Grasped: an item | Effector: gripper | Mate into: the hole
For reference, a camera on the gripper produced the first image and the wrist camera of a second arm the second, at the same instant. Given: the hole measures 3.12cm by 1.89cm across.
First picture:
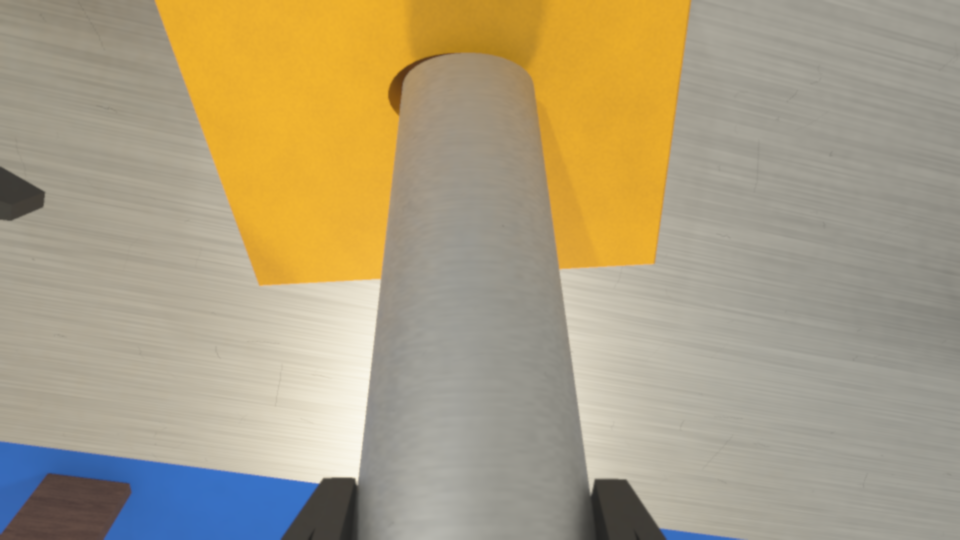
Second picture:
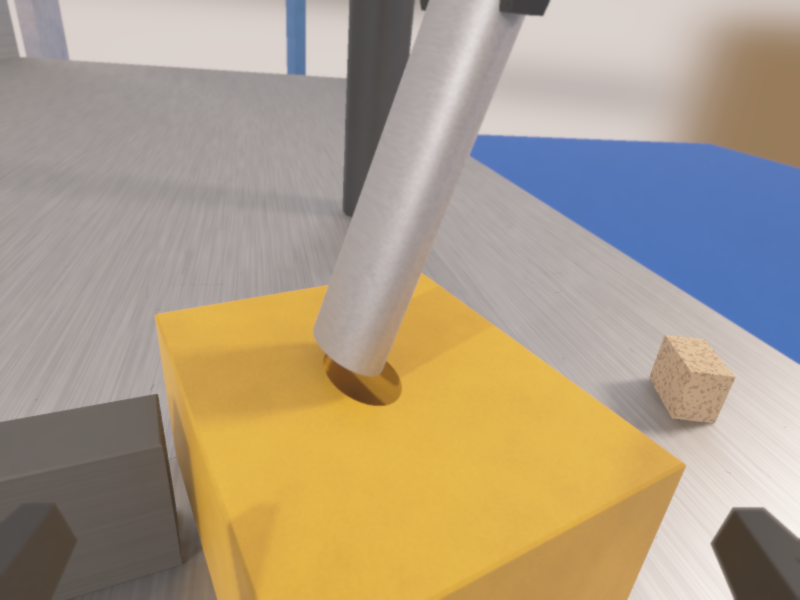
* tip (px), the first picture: (468, 89)
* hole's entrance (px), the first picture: (451, 93)
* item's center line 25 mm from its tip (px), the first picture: (469, 161)
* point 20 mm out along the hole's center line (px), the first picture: (447, 120)
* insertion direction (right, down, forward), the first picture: [0.00, -0.56, 0.83]
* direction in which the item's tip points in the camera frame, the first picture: [-0.02, -0.80, 0.60]
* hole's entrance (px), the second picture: (361, 372)
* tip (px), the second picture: (347, 347)
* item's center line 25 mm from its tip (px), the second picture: (377, 265)
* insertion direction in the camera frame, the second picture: [-0.08, 0.89, 0.45]
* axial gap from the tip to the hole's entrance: 6.5 mm
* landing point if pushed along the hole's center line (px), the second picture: (346, 366)
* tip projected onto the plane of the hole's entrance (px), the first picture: (469, 81)

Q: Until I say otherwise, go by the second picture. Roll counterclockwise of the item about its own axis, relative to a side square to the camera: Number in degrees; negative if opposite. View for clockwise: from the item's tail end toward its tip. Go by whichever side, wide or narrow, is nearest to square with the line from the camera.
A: 30.8

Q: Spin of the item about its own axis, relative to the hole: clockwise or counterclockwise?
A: clockwise

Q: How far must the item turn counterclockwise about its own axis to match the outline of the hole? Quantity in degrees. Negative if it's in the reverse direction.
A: 4.4

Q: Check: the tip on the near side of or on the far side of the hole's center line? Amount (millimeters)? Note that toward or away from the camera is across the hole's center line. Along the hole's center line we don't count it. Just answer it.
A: 2.9 mm to the far side

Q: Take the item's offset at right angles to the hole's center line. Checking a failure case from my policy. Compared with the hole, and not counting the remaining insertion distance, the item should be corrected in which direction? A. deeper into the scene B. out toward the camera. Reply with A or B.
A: B

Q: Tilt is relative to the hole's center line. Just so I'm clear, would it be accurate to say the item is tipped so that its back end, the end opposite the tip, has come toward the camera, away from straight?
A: No

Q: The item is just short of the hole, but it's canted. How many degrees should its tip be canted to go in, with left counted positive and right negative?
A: -16.9°

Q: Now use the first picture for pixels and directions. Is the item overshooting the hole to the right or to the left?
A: right
